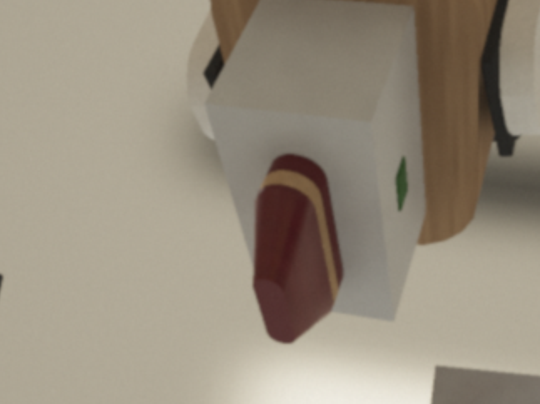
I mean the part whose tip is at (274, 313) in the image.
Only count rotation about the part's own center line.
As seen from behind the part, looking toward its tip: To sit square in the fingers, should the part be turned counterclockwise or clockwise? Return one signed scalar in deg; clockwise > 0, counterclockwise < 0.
9.9
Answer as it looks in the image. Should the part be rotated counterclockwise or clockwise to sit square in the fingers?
Counterclockwise
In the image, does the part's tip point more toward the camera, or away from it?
Toward
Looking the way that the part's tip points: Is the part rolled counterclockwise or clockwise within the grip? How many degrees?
Counterclockwise, 9.9 deg
